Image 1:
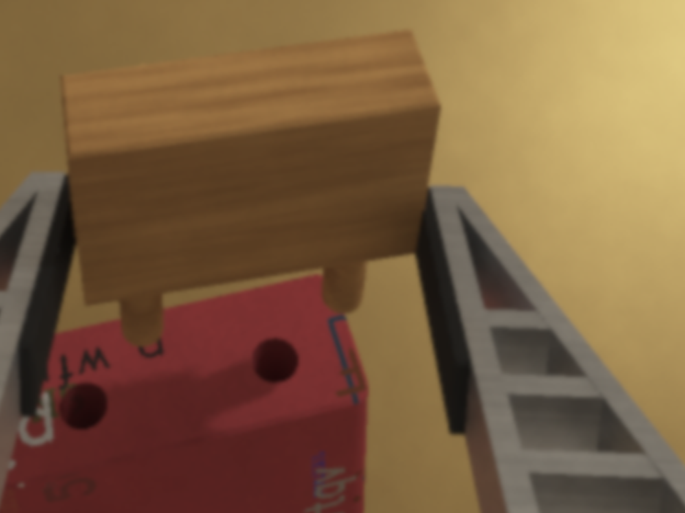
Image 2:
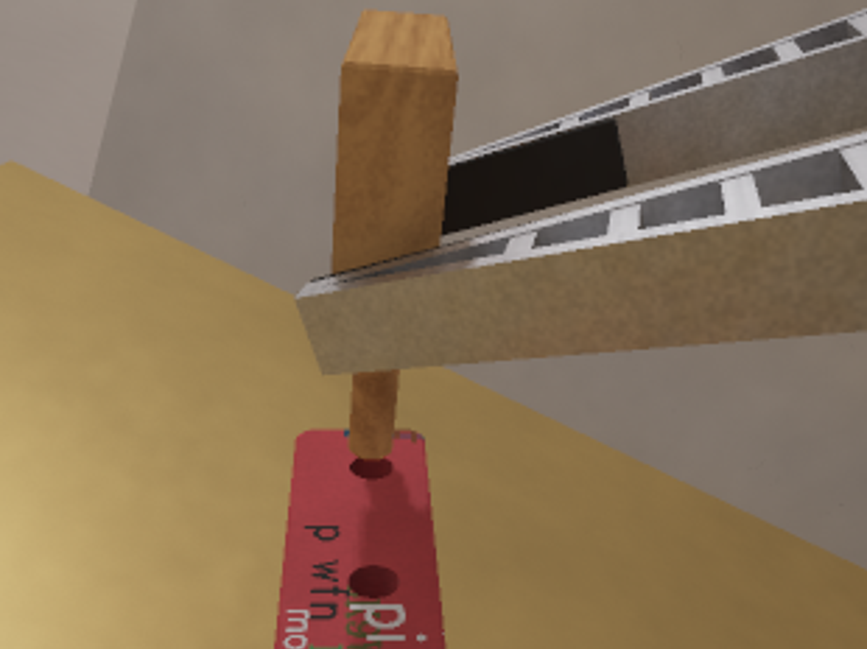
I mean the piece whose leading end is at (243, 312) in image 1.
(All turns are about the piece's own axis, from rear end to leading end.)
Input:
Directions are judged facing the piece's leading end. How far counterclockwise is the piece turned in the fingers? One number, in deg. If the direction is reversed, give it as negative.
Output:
-11.9

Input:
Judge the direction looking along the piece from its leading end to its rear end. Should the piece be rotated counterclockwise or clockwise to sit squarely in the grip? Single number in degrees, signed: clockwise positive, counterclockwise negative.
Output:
-11.9

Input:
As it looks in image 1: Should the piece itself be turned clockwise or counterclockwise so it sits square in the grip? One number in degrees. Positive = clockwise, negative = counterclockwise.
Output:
11.9

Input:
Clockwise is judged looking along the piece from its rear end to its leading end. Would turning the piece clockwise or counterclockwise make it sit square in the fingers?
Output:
Clockwise
